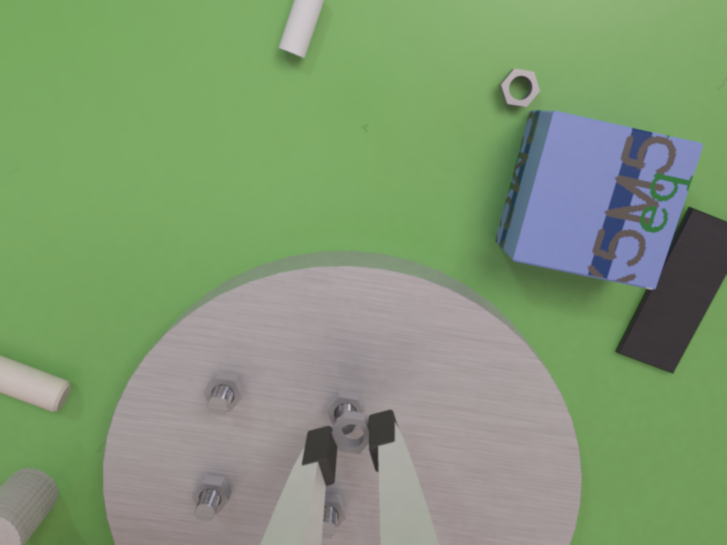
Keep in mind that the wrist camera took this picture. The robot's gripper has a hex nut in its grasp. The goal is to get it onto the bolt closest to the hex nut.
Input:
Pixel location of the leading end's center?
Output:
(353, 427)

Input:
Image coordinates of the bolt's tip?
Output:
(344, 425)

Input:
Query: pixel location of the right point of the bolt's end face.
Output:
(355, 426)

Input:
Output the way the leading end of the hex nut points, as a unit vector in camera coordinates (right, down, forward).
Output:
[0.07, -0.19, 0.98]

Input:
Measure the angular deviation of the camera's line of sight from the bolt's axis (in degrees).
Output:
28

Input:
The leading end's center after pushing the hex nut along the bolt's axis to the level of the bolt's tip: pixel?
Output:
(353, 425)

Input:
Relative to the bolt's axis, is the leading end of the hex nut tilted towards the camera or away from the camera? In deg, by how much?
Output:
3° away

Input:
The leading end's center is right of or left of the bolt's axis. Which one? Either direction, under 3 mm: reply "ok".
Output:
ok
